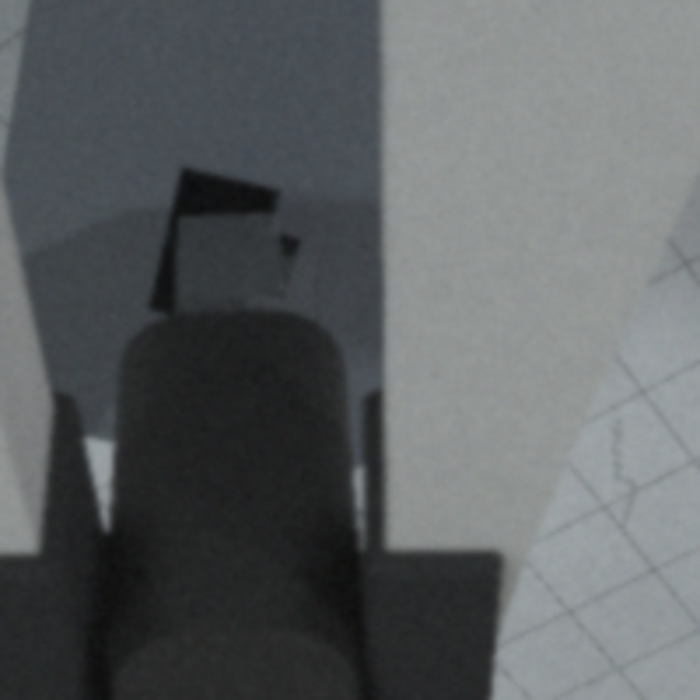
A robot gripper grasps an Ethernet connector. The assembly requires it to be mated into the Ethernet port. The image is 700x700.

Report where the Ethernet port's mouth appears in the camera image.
(212, 251)
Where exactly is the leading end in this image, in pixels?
(234, 289)
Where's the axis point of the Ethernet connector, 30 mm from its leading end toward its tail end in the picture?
(237, 570)
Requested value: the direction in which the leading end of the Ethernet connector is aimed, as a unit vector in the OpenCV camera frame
[-0.06, -0.66, 0.75]
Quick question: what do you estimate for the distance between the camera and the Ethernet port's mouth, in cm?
14.1 cm
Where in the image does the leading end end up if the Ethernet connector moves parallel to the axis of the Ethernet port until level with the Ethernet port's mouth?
(236, 258)
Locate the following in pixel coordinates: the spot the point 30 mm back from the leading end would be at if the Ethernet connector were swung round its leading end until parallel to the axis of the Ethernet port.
(208, 587)
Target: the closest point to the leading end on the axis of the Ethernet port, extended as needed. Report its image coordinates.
(209, 282)
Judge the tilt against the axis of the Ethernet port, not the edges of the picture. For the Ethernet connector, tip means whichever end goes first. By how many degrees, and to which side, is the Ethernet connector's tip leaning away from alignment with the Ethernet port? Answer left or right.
3 degrees, left
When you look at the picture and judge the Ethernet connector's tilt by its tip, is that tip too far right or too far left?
The tip is too far left.
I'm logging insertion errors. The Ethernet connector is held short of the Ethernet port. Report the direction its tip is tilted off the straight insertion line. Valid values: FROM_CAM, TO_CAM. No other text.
FROM_CAM
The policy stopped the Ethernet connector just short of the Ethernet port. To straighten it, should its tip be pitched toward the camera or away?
Its tip should be pitched toward the camera.
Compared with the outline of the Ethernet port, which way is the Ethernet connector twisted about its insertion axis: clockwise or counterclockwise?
It's twisted counterclockwise.
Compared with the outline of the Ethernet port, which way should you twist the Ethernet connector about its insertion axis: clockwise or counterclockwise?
Twist it clockwise.
